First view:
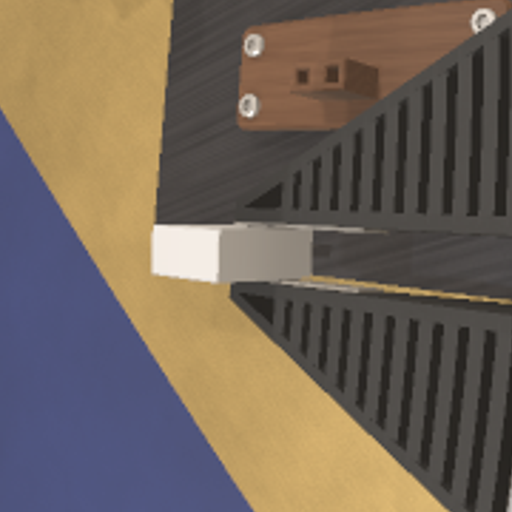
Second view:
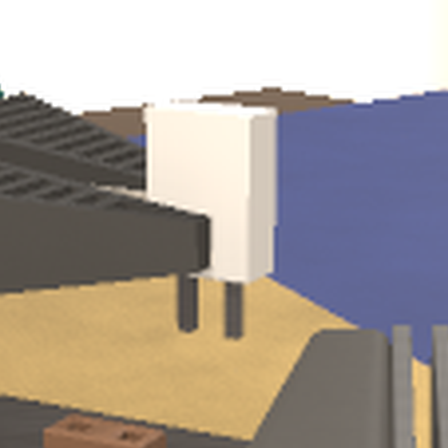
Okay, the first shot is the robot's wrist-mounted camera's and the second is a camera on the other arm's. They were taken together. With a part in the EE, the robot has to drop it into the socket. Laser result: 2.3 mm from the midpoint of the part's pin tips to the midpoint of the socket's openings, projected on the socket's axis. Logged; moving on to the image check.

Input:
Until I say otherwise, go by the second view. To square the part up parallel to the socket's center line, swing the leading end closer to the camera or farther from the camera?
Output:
Farther
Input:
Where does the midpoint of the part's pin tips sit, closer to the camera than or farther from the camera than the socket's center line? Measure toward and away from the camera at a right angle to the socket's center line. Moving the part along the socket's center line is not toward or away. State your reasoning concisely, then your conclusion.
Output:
The second view: leading end at [210, 333], socket at [104, 429]
The first view: leading end at [310, 249], socket at [316, 75]
Let g be the gap along the axis, d the offset away from the second view's camera, and s the offset to the right in the second view
s ≈ 15.6 mm
In the second view it looks 14.0 mm out along the axis: 0.93 g + 0.37 d - 0.02 s = 14.0
In the first view it looks -8.7 mm out along the axis: 0.65 g - 0.56 d + 0.52 s = -8.7
Solving: g = 2.4 mm, d = 32.8 mm
So: Farther
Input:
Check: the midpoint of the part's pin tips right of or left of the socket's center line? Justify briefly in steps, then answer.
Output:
Leading end at [210, 333], socket at [104, 429]
Gap along the axis ≈ 2.3 mm
Pushed straight in, it lands at [211, 347]
Its miss has a component of 108.8 px right
Scale that way ≈ 6.98 px/mm
Offset = 108.8 / 6.98 = 15.6 mm
So: Right
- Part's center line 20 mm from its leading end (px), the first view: [242, 251]
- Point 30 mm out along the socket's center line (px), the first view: [214, 46]
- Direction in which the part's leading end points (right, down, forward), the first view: [0.75, 0.02, 0.66]
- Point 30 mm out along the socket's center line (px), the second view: [92, 207]
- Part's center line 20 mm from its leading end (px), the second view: [211, 206]
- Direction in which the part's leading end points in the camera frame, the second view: [-0.04, 0.94, 0.33]
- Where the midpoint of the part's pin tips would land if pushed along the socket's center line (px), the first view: [317, 249]
